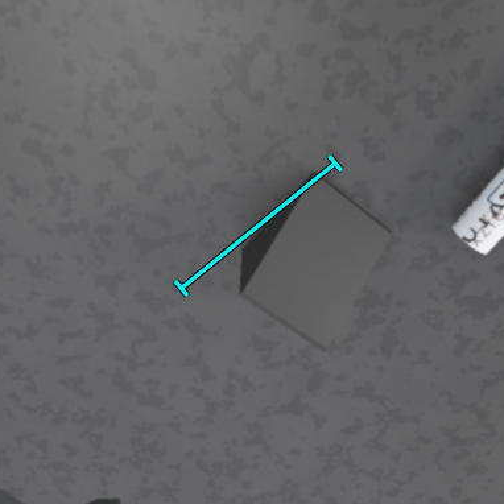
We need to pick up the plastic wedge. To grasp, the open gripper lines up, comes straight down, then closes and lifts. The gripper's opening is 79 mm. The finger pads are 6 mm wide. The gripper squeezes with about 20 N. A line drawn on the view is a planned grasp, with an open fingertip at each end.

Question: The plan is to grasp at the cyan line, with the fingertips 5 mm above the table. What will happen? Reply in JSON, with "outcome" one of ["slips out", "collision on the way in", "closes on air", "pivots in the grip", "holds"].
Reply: {"outcome": "slips out"}
